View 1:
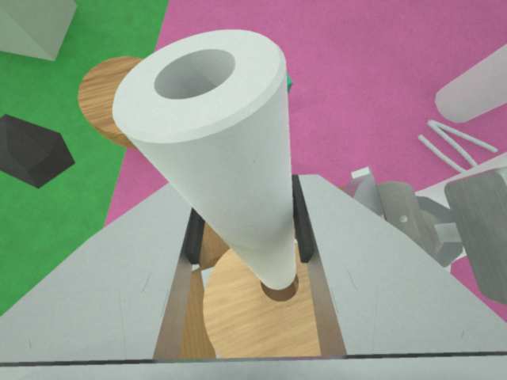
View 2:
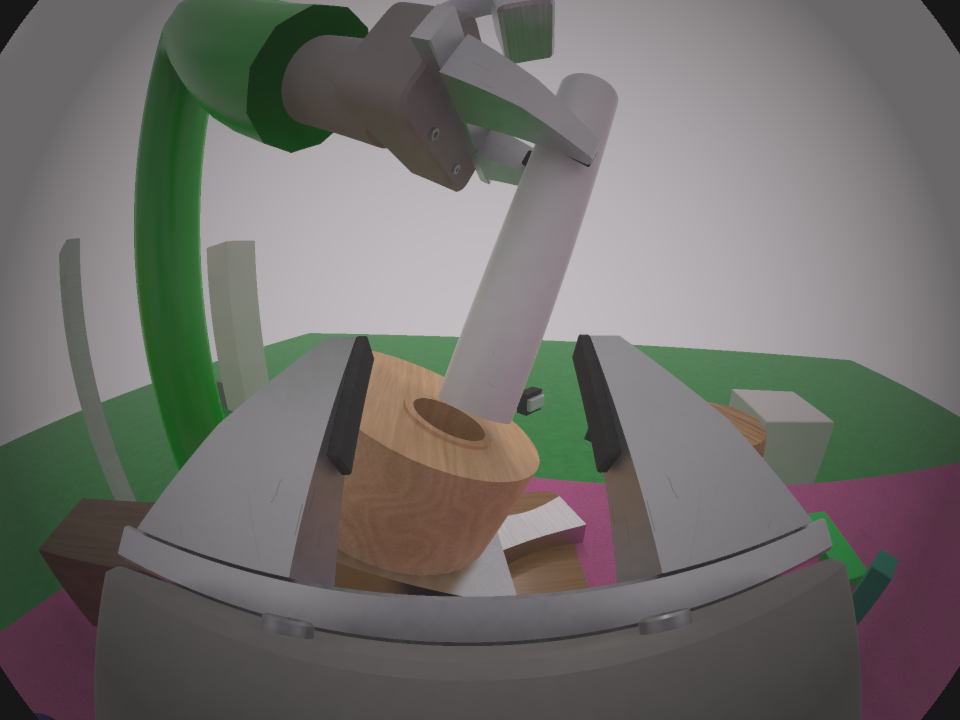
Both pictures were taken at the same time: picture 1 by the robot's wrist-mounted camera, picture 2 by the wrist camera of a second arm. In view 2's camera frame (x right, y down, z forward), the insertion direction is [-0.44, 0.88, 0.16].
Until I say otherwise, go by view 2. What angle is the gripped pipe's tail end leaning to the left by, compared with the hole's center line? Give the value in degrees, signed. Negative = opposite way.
6
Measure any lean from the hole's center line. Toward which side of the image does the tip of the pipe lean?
Right
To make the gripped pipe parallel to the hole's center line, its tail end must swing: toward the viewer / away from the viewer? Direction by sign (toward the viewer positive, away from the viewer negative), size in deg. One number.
8
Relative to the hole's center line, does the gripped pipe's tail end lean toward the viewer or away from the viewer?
Away
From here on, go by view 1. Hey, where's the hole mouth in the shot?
[279, 280]
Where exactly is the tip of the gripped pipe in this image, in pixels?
[276, 268]
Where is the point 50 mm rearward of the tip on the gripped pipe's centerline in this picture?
[267, 246]
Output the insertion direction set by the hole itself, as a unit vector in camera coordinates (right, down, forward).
[0.04, 0.62, 0.78]
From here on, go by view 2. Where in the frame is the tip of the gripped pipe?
[474, 408]
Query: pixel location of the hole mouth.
[449, 418]
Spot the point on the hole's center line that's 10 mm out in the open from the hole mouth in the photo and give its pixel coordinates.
[463, 391]
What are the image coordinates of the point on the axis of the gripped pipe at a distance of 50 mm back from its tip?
[528, 262]
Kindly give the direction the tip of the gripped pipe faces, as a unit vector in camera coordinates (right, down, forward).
[-0.35, 0.94, 0.01]
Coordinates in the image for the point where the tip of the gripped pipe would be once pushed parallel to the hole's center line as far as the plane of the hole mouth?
[466, 425]
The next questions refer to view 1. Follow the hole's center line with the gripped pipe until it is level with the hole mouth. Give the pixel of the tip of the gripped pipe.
[276, 272]
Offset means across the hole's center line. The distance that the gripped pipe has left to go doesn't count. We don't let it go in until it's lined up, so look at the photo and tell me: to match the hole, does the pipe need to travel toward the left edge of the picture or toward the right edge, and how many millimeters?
Toward the right edge, 3 mm
